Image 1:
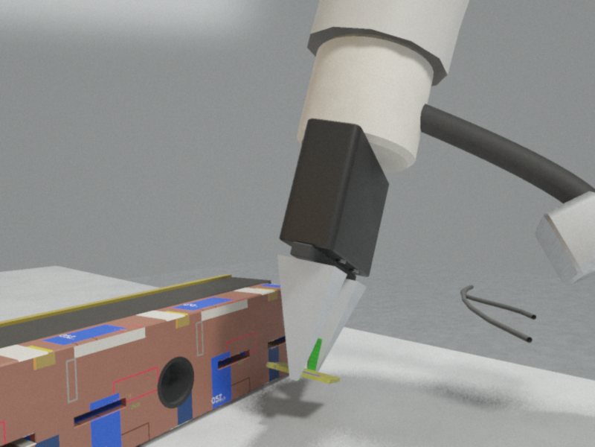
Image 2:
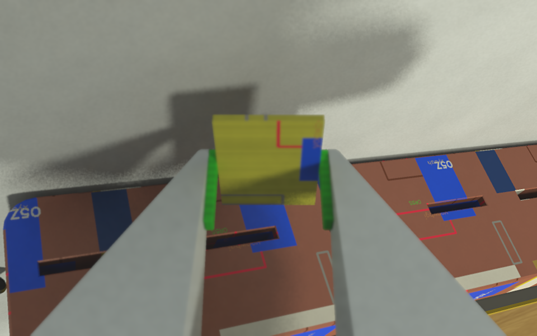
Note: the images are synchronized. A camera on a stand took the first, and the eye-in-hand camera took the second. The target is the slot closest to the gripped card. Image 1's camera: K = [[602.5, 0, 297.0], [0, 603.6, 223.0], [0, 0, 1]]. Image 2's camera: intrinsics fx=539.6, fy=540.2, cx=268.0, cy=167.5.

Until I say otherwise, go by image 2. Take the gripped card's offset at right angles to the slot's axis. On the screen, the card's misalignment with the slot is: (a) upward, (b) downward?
(b) downward
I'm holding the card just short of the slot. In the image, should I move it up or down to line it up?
up
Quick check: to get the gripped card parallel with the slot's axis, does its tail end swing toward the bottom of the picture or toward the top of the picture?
Down
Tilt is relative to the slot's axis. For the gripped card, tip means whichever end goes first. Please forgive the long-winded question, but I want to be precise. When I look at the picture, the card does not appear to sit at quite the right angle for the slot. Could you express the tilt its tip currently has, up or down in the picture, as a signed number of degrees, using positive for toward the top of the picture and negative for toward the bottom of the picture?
-6°
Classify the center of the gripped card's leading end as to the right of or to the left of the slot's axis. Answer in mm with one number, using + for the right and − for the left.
1.5
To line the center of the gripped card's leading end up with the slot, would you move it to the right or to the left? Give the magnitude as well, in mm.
Left, 1.5 mm
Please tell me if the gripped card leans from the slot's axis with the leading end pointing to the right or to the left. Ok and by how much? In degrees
Right, 17°
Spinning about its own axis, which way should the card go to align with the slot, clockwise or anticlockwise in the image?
It should go anticlockwise.
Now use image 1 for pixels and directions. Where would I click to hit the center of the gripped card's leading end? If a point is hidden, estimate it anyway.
(274, 364)
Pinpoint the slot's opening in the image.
(234, 359)
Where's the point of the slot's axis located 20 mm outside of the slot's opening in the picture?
(265, 364)
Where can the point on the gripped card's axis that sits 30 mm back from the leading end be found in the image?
(331, 379)
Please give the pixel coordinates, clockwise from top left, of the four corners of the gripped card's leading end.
(266, 362), (281, 361), (280, 366), (265, 366)
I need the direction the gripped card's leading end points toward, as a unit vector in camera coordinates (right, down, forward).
[-0.93, -0.18, 0.31]
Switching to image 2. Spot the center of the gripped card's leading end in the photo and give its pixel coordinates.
(268, 202)
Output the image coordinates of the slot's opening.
(237, 238)
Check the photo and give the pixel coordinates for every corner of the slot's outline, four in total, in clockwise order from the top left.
(195, 238), (275, 226), (278, 237), (197, 250)
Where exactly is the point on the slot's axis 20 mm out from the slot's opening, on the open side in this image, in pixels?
(256, 208)
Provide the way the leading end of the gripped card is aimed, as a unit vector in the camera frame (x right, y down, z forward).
[0.00, 0.61, 0.79]
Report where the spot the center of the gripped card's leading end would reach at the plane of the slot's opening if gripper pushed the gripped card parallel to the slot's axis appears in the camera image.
(242, 242)
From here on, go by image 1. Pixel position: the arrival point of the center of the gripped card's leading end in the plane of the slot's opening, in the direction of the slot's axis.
(233, 356)
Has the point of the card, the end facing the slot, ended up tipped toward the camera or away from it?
Toward the camera
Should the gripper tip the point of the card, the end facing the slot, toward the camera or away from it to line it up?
Away from it
